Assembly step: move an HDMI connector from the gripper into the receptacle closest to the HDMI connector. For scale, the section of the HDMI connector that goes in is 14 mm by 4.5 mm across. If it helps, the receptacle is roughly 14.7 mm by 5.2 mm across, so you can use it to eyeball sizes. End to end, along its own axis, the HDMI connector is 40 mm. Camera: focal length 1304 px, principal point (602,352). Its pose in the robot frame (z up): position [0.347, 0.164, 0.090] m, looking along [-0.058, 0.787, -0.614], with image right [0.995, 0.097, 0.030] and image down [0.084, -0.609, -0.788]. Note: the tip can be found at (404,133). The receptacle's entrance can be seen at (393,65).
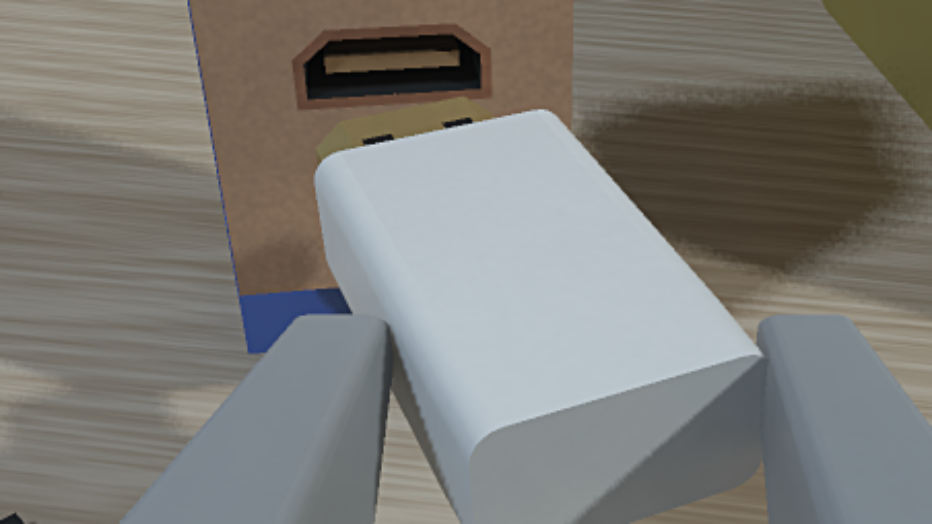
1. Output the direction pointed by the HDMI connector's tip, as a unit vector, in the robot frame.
[-0.50, 0.87, 0.00]
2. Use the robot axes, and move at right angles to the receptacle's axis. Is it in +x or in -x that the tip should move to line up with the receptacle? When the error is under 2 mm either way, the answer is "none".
none
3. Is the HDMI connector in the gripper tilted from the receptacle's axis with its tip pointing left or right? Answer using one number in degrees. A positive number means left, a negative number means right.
+13
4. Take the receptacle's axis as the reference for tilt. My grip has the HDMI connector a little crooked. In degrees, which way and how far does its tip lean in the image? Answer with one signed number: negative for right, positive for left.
13°
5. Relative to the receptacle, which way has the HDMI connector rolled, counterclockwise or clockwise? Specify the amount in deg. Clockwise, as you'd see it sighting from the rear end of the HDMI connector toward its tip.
Counterclockwise, 2°
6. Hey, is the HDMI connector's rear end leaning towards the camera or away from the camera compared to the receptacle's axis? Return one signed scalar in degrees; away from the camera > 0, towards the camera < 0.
+1
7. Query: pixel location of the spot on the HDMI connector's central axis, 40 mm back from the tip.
(625,459)
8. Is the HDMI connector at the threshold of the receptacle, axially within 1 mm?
No
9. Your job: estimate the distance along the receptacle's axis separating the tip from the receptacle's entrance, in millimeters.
11.7 mm
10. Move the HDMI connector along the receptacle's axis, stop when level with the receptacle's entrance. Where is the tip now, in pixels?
(393,66)
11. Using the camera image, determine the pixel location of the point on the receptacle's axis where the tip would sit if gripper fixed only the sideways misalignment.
(404,132)
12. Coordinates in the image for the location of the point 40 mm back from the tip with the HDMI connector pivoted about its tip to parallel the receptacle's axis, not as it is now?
(463,491)
